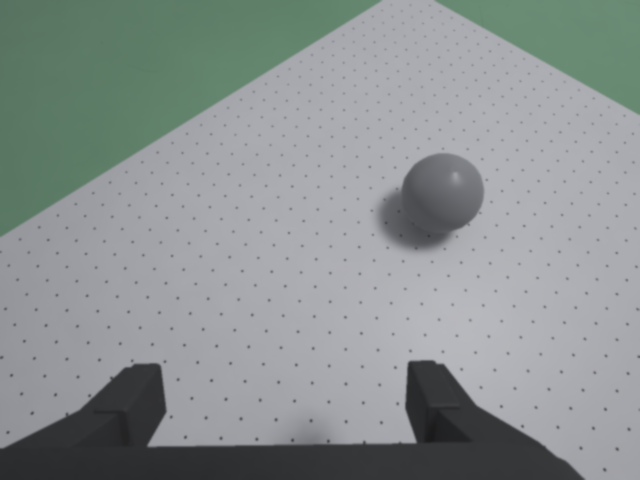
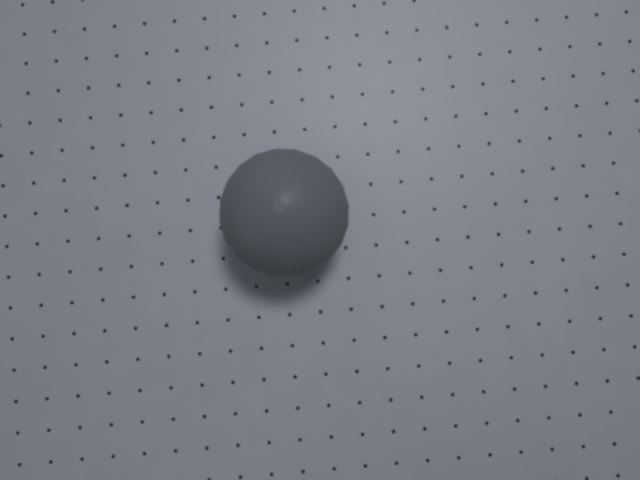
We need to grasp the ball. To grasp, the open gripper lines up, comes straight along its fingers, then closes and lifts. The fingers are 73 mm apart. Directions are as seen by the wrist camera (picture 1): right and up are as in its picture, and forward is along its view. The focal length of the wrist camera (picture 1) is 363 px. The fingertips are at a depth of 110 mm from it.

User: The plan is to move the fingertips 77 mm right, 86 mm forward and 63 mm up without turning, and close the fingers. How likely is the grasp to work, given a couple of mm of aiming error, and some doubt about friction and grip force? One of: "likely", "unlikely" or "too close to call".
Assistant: too close to call

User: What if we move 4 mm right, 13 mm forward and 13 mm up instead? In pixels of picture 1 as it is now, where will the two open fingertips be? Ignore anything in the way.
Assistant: [193, 332] and [407, 330]

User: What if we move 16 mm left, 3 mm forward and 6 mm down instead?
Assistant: [116, 404] and [350, 401]

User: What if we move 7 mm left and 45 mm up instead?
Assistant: [140, 238] and [381, 236]
